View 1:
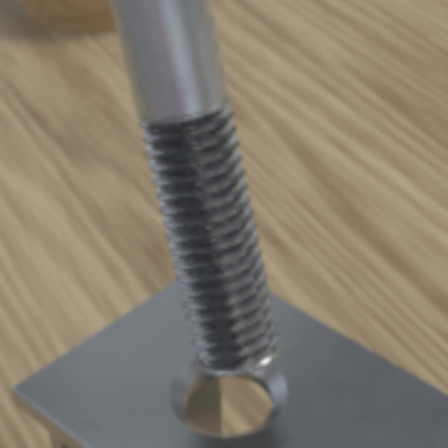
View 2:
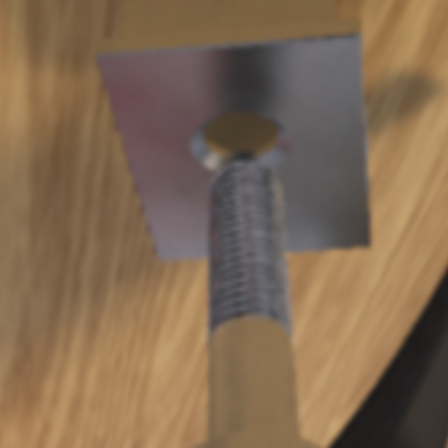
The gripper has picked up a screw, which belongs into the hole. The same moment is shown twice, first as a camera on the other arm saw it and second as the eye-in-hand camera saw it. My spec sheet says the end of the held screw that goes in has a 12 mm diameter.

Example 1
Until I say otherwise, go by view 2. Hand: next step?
Tilt the screw's tail end 17.1 degrees away from the viewer, pivoting on its tip. Move the screw 0.7 mm to the left and 1.7 mm toward the viewer. Then slide it straight in.
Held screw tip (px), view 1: [238, 355]
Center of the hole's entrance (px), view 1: [228, 392]
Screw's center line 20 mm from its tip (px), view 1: [209, 222]
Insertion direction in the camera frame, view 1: [-0.02, 0.82, 0.57]
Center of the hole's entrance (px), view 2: [240, 144]
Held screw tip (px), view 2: [245, 189]
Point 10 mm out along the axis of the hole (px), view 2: [240, 193]
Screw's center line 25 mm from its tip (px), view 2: [248, 294]
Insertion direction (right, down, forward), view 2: [-0.01, -0.78, 0.63]
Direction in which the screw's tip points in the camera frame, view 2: [-0.03, -0.56, 0.83]
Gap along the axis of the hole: 7.9 mm
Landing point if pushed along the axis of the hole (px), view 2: [244, 150]
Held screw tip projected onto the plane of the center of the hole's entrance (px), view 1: [239, 396]

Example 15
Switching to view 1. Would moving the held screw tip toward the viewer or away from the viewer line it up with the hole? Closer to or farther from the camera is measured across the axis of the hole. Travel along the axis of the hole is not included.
Away

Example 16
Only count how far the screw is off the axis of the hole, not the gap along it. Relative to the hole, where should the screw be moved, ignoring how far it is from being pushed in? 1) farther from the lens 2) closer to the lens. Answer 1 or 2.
1
